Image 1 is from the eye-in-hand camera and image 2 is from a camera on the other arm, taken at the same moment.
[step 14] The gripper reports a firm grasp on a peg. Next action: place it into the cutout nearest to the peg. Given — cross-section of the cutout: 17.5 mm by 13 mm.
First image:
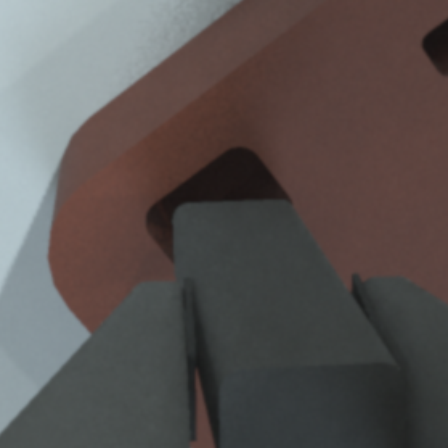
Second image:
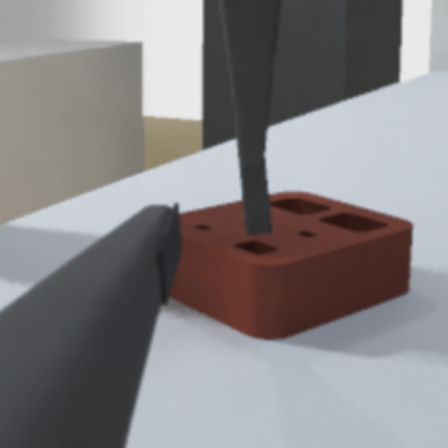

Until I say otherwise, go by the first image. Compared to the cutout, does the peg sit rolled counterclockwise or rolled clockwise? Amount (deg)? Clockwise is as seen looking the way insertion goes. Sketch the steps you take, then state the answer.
Across its tip, its midline runs from [173, 246] to [295, 241]
Matched to the cutout, that would run from [186, 280] to [284, 206]
So it's rolled about 36° clockwise
=> Clockwise, 36 degrees
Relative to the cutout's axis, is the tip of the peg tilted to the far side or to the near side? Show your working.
Tip at [234, 243]
50 mm back along its center line: [296, 389]
If it were straight, that would be at [277, 440]
The difference has a component of 45.0 px to the near side
At about 9.93 px/mm, that's 45.0 / 9.93 = 4.5 mm
Its back end leans asin(4.5 / 50) = 5° that way, so its tip points to the far side
=> Far side
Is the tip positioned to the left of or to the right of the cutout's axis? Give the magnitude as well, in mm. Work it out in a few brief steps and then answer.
Tip at [234, 243], cutout at [219, 215]
Gap along the axis ≈ 7.3 mm
Pushed straight in, it lands at [230, 223]
Its miss has a component of 9.5 px right
Scale that way ≈ 7.72 px/mm
Offset = 9.5 / 7.72 = 1.2 mm
=> Right, 1.2 mm
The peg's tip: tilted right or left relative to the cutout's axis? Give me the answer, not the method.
Left
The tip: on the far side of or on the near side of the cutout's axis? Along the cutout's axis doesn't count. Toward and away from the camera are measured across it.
Far side
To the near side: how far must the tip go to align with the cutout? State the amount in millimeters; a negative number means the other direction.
1.4
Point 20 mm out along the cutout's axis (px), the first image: [230, 273]
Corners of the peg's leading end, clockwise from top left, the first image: [172, 203], [295, 198], [295, 283], [174, 288]
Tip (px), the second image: [258, 229]
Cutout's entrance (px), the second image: [256, 247]
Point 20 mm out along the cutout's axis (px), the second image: [256, 201]
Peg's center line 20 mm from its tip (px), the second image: [254, 182]
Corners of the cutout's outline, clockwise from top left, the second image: [230, 245], [254, 239], [281, 249], [257, 255]
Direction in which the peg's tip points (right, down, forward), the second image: [0.08, 0.97, 0.25]
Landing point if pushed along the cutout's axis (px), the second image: [258, 246]
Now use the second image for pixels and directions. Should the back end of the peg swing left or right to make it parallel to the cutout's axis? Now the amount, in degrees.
Right, 6 degrees
